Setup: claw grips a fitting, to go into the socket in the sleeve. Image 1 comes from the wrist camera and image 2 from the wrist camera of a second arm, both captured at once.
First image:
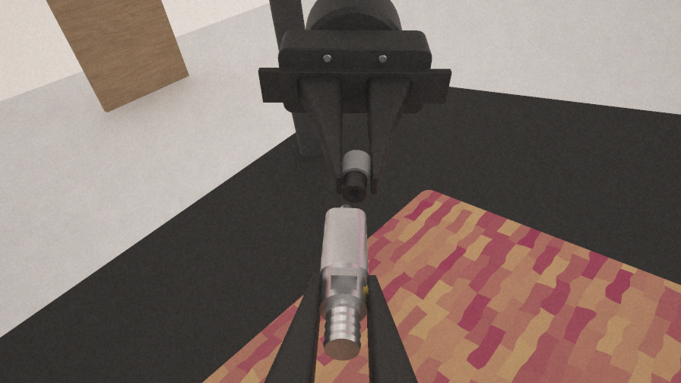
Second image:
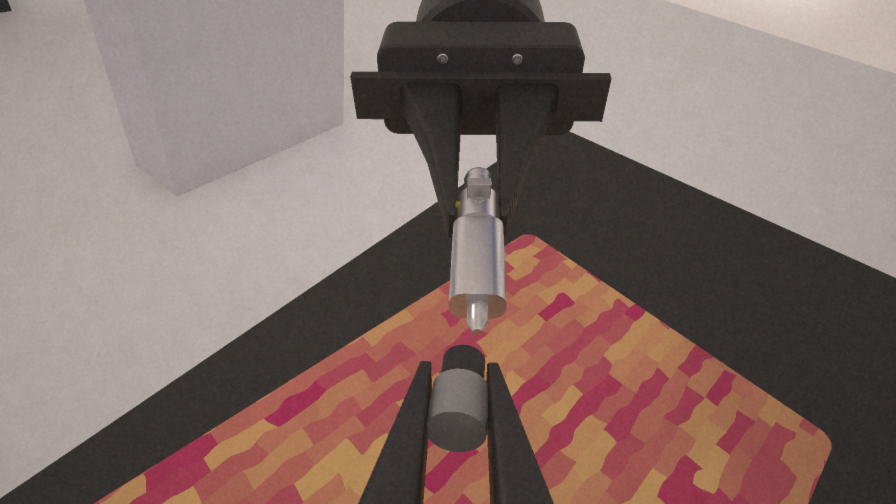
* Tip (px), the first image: (346,206)
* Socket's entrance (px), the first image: (353,194)
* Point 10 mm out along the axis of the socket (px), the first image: (352,210)
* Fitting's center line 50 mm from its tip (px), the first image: (343,290)
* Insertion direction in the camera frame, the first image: [0.09, -0.71, 0.70]
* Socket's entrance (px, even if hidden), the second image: (464,360)
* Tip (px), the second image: (477,332)
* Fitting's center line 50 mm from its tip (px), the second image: (478,217)
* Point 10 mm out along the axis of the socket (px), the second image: (467,335)
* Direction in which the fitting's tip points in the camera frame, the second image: [-0.05, 0.71, -0.70]
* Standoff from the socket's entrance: 9.8 mm
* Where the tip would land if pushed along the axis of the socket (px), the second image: (475,355)
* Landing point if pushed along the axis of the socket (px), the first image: (347,191)

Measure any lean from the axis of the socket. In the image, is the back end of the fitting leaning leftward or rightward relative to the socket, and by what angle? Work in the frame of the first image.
Rightward, 3°

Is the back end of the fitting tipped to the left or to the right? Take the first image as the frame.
right

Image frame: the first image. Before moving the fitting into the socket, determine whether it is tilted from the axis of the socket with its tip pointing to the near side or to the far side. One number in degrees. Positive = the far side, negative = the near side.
13

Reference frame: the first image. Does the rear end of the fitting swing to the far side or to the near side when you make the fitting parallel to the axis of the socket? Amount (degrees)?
Far side, 13°

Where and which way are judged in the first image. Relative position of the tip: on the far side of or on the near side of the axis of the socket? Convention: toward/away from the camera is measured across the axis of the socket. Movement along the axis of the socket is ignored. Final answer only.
Near side

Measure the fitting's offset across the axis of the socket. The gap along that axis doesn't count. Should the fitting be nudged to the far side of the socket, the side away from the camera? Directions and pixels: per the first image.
Yes

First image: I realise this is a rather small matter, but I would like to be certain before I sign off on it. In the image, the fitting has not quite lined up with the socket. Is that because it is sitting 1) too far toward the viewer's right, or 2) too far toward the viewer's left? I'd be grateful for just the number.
2
